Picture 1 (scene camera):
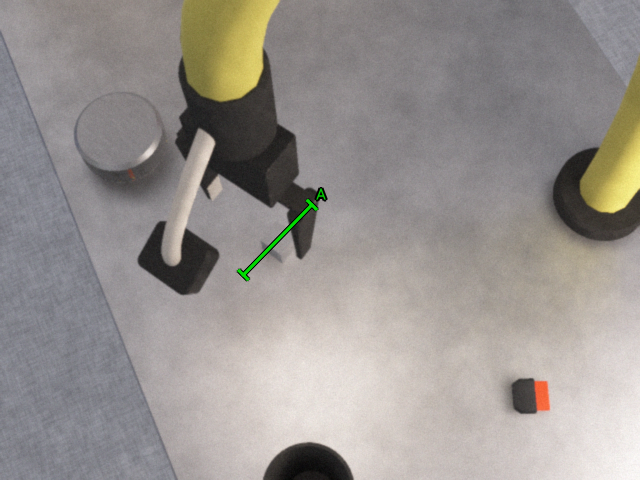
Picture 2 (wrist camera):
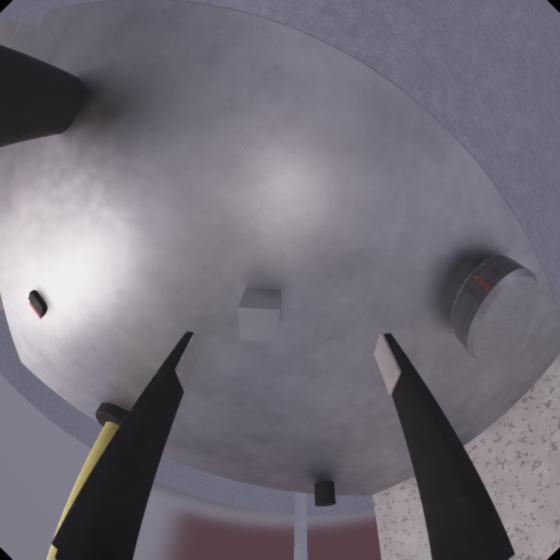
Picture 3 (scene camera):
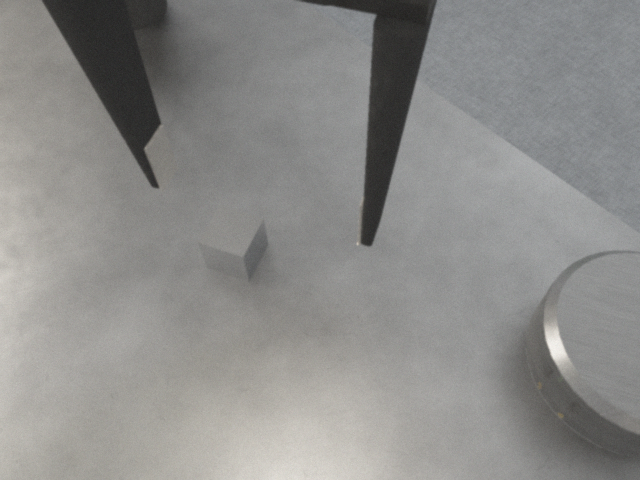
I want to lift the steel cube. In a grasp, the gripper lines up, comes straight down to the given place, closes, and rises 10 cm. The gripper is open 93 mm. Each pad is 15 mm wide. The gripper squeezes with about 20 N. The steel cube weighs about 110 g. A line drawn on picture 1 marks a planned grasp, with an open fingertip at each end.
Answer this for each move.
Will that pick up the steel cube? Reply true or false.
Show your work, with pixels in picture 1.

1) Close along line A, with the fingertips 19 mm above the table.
Open fingertips: [243, 274] and [311, 204]
Way in: clear.
The fingers overlap it by 5 mm from their tips.
Width at the pads: 25 mm
Once gripped, the pads press on it head-on.
Weight: about 110 g
Center of mass: [279, 242], 1 mm horizontally from the middle of where it's gripped
The pads can hold that.
Answer: true
